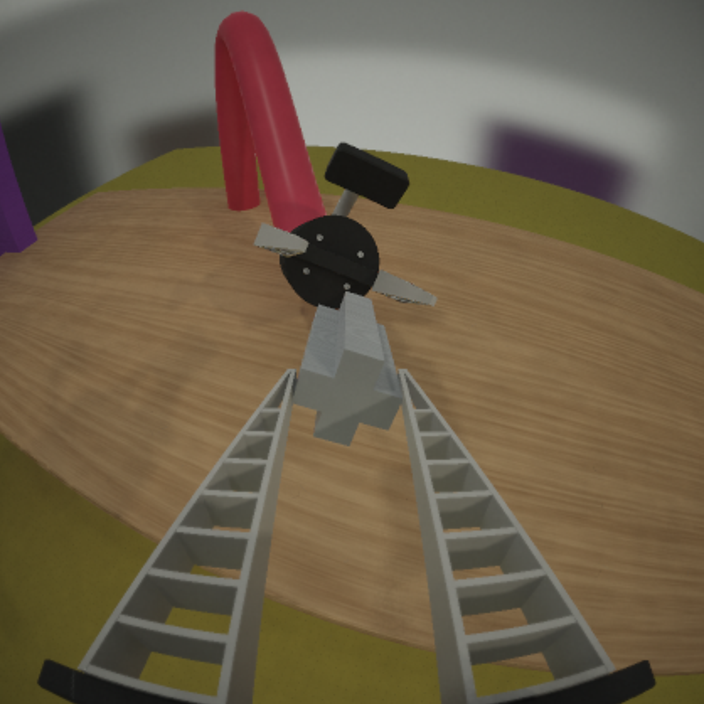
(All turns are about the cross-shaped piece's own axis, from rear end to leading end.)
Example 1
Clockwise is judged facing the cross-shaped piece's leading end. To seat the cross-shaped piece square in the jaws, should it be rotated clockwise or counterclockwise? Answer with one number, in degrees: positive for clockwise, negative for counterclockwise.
18
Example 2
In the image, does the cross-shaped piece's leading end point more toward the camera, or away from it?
away
